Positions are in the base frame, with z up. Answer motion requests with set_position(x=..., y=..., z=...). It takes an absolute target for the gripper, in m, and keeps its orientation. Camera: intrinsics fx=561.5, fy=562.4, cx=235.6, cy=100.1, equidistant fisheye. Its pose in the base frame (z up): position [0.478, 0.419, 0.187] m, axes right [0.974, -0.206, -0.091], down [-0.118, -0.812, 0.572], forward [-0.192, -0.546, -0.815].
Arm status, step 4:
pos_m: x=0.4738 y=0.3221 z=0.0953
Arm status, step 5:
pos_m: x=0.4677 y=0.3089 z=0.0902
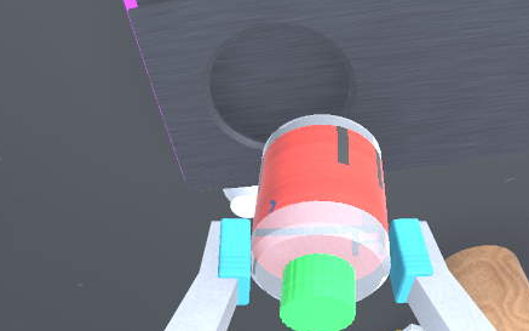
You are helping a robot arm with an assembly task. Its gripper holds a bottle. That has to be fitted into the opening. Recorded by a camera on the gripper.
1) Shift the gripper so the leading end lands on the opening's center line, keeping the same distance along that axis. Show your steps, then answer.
Now at x=0.4677 y=0.3089 z=0.0902
Move by x=-0.0106 y=0.0174 z=0.0000
x: 0.4677 - 0.0106 = 0.4571
y: 0.3089 + 0.0174 = 0.3263
z: 0.0902 + 0.0000 = 0.0902
Final answer: set_position(x=0.4571, y=0.3263, z=0.0902)
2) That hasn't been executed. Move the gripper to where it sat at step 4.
set_position(x=0.4738, y=0.3221, z=0.0953)
